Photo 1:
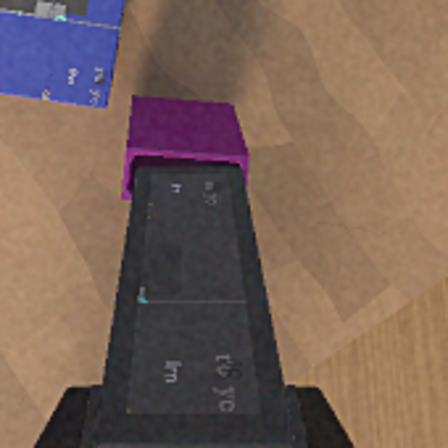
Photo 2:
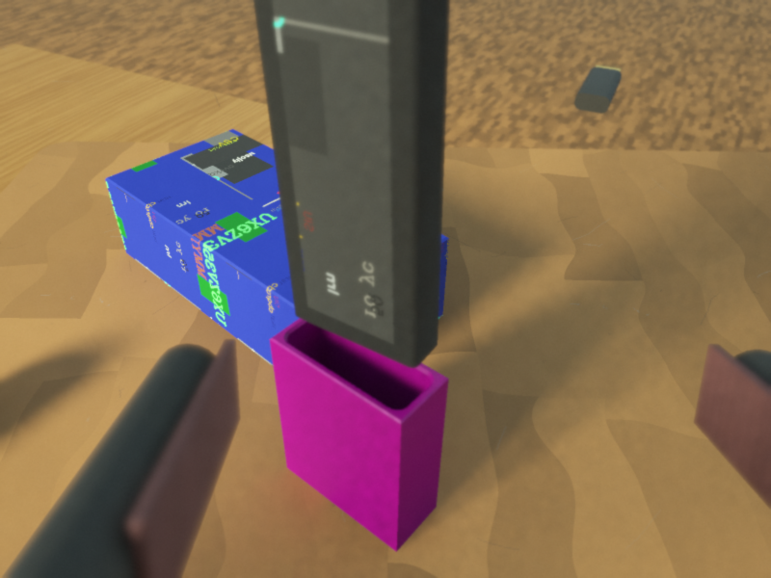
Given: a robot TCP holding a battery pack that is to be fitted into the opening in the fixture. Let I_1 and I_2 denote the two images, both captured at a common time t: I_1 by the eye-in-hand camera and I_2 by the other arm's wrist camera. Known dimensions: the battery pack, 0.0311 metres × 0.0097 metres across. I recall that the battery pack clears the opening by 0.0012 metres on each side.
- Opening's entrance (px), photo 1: (185, 178)
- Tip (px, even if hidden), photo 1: (189, 182)
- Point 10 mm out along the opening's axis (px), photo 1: (187, 194)
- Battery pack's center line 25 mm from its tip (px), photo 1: (190, 227)
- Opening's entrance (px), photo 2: (356, 357)
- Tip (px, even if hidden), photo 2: (364, 330)
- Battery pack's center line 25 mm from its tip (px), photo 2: (359, 229)
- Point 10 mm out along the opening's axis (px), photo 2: (355, 322)
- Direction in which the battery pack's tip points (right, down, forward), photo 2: [0.02, 0.79, 0.61]
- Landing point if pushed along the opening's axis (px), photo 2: (364, 353)
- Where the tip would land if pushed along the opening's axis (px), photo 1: (188, 172)

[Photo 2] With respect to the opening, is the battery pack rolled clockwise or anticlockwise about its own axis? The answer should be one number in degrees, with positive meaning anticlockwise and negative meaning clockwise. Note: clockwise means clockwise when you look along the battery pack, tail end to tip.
5.5

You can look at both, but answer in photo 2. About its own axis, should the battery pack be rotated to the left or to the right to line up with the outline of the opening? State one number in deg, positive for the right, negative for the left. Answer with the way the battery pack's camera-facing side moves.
-5.5

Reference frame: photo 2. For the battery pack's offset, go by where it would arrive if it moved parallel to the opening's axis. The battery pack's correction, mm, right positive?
-1.8 mm

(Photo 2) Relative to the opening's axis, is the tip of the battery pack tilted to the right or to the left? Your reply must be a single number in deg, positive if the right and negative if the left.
1.6

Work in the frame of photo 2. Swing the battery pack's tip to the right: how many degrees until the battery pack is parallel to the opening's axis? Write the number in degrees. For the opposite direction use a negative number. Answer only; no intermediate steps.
-1.6

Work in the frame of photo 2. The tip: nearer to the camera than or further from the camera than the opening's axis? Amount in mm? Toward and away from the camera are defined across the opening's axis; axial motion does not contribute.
1.0 mm further

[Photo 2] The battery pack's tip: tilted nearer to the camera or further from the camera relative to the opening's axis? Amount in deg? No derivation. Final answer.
1.4 degrees nearer

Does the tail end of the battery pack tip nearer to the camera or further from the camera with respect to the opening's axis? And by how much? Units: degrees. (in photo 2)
1.4 degrees further
